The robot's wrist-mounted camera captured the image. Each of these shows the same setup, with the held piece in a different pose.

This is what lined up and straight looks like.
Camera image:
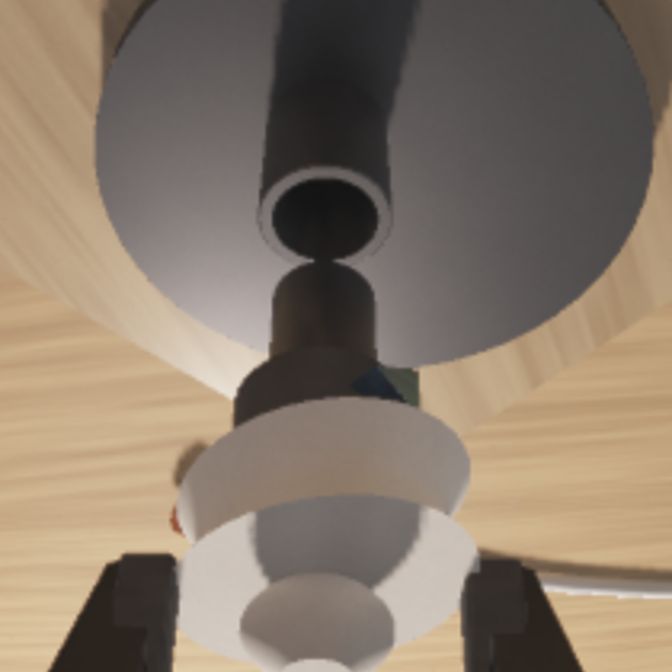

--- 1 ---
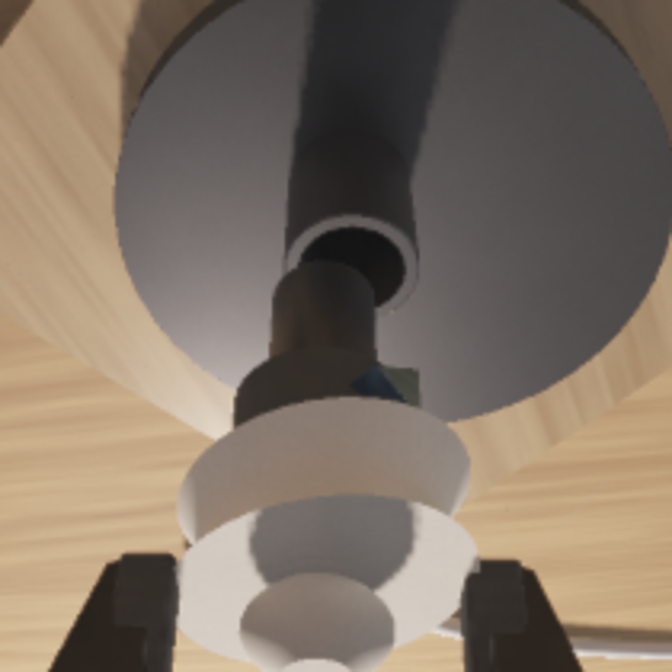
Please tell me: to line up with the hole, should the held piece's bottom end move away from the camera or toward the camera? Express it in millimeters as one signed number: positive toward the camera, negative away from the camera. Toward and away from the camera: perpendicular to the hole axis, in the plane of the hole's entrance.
-4.0
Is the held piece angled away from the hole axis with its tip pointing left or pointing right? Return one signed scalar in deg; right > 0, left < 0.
0
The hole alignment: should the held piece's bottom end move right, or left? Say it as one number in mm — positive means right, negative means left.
+4.3
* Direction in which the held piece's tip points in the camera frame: [0.03, -0.79, 0.61]

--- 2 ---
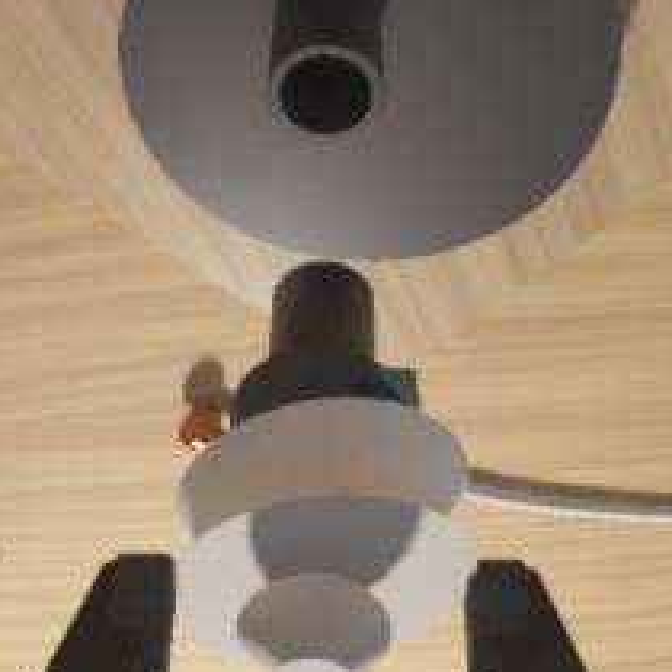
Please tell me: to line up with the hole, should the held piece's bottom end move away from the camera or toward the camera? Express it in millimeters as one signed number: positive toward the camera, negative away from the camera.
+4.0
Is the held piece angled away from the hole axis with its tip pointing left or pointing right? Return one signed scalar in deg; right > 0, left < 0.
0
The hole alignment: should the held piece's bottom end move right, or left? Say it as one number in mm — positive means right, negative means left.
-0.3
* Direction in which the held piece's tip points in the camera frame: [0.04, -0.80, 0.61]

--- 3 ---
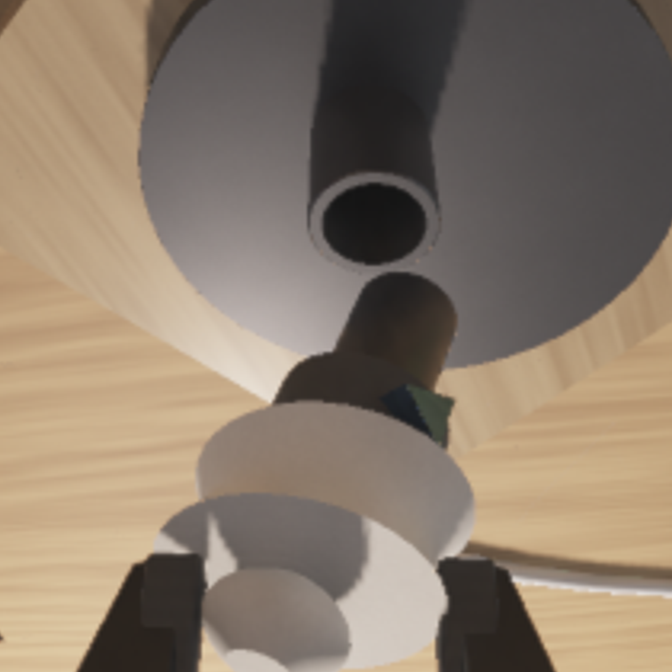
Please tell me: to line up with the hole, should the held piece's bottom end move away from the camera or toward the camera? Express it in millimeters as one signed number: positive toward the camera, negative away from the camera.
-1.4
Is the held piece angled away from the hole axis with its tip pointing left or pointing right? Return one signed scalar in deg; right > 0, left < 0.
+18
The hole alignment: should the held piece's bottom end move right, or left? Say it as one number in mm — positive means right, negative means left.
-4.5
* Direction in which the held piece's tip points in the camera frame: [0.34, -0.75, 0.57]
